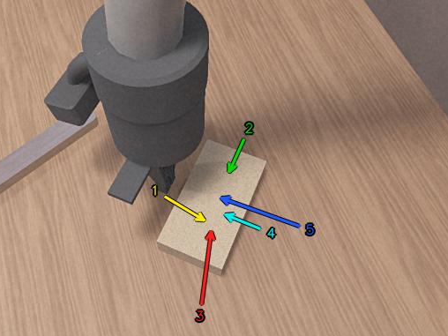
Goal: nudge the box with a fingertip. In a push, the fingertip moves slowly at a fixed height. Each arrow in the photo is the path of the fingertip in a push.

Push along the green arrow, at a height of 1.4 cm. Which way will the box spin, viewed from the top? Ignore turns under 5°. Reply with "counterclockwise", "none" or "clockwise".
none
